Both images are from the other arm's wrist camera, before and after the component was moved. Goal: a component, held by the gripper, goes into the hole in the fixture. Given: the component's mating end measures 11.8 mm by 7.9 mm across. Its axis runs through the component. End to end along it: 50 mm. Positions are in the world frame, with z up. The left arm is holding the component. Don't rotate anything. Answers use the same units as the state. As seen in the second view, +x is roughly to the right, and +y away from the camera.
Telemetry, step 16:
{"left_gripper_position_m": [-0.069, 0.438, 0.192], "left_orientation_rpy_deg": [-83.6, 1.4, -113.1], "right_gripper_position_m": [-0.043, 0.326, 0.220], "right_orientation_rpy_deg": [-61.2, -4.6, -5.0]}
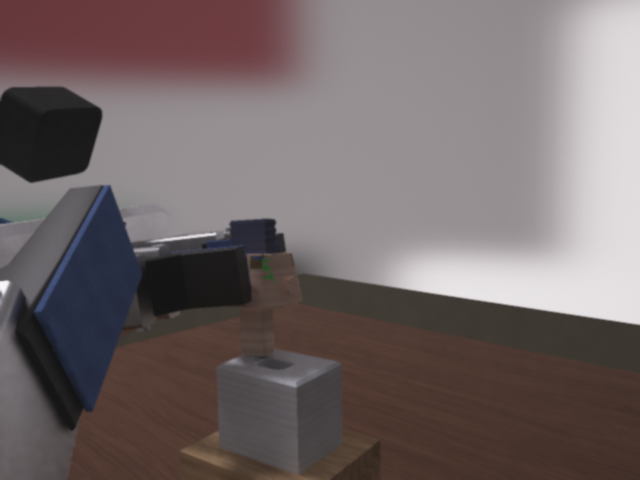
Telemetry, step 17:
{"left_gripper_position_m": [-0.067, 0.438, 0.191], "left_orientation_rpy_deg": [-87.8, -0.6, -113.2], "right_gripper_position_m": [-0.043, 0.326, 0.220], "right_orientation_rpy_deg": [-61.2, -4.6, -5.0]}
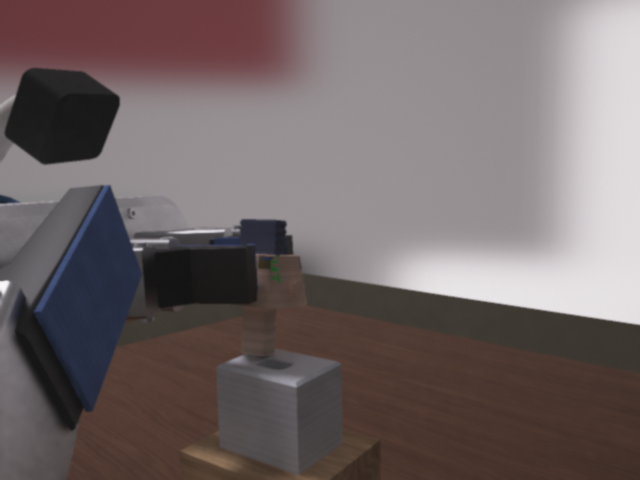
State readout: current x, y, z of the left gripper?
[-0.067, 0.438, 0.191]

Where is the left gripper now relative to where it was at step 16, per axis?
[0.002, 0.000, -0.001]

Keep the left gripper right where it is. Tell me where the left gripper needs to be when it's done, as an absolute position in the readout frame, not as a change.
[-0.067, 0.438, 0.191]
